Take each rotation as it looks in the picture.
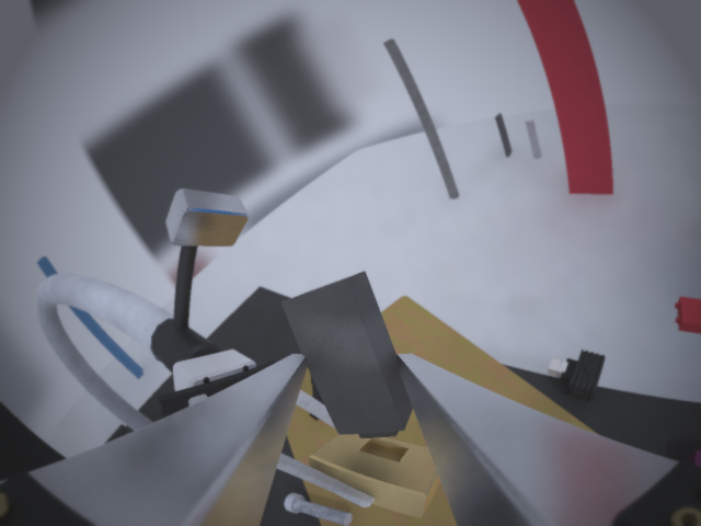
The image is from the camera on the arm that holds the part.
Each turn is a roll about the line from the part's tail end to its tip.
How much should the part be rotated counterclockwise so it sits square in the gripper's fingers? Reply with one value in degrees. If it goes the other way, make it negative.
26

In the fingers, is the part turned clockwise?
Yes
